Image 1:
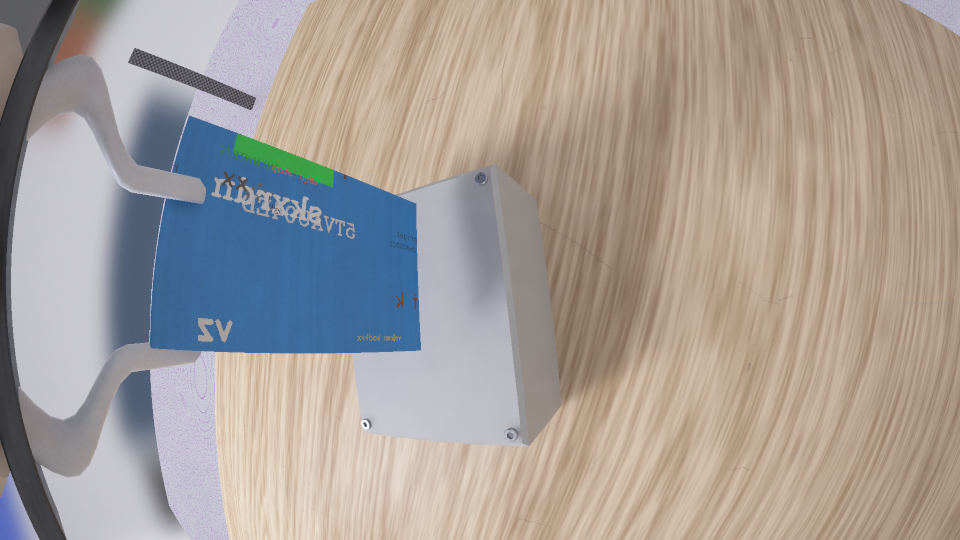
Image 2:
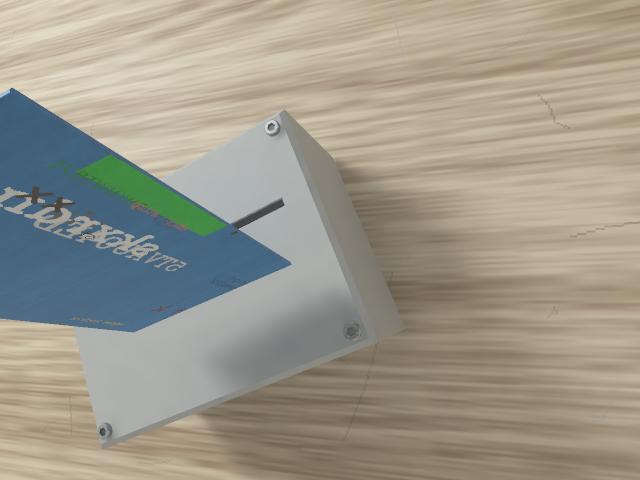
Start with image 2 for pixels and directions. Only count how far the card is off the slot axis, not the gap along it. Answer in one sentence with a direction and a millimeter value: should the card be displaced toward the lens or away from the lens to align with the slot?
It should be displaced 11 mm away from the lens.

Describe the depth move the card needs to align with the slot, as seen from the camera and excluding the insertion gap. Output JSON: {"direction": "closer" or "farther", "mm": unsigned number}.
{"direction": "farther", "mm": 11}

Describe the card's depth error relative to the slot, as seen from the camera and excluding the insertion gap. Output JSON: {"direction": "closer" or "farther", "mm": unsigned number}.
{"direction": "closer", "mm": 11}

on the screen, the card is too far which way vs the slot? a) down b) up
a

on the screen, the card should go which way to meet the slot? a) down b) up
b

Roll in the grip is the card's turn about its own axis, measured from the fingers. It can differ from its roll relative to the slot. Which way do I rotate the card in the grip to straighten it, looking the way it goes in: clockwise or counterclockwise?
clockwise

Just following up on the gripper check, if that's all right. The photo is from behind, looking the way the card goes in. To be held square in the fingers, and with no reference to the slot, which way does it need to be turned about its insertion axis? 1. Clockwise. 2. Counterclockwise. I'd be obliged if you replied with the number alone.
1

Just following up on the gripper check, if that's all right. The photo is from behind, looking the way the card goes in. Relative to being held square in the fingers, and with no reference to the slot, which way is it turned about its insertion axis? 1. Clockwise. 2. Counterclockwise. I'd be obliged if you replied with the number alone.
2

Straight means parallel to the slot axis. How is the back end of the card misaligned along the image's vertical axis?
Tilted up
